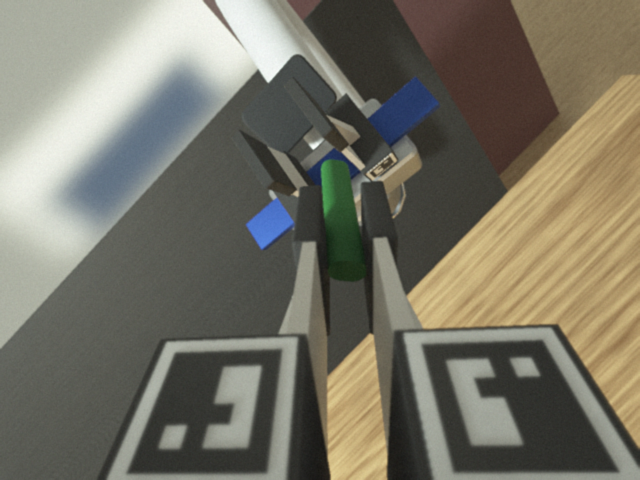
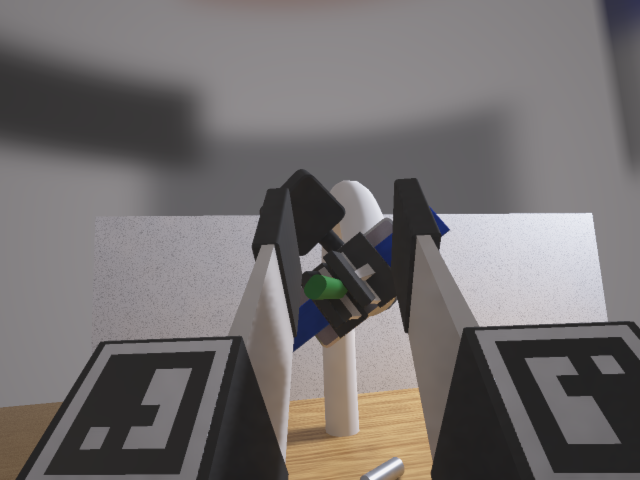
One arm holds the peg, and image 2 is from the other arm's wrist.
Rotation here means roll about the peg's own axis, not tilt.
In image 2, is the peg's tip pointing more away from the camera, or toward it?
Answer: Toward
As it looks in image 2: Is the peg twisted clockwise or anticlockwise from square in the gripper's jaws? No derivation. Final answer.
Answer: Anticlockwise
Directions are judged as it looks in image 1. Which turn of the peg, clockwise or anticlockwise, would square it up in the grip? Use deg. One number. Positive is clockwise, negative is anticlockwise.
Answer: -15
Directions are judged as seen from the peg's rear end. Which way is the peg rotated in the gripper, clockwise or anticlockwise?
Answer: Clockwise
